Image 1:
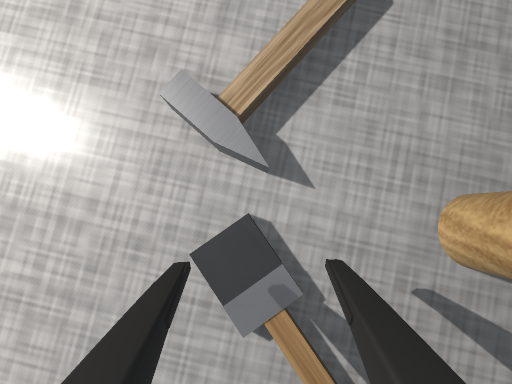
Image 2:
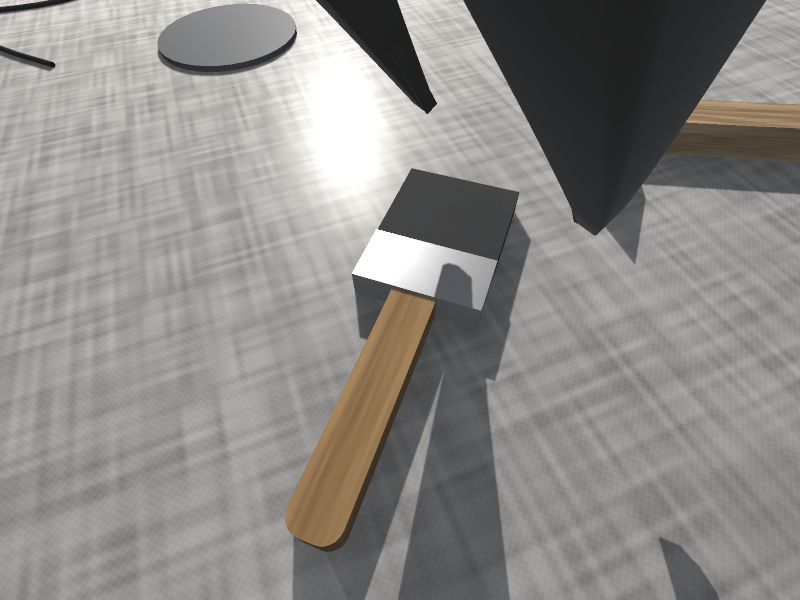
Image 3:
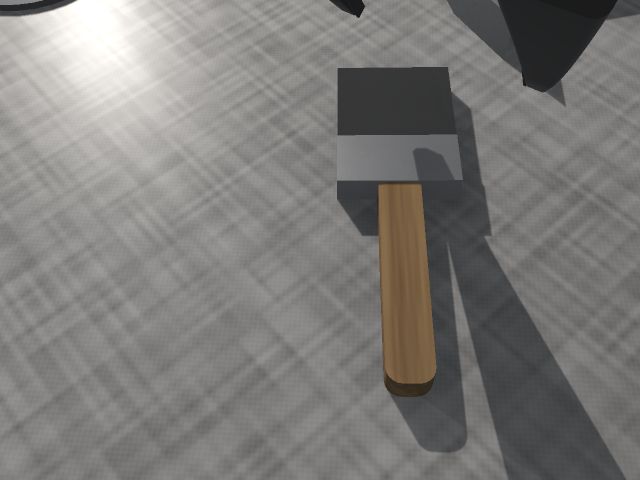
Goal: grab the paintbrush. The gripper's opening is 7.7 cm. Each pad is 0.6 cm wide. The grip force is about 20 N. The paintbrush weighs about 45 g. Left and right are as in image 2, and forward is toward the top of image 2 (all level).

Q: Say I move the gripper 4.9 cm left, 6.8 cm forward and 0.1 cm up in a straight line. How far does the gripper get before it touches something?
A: All the way
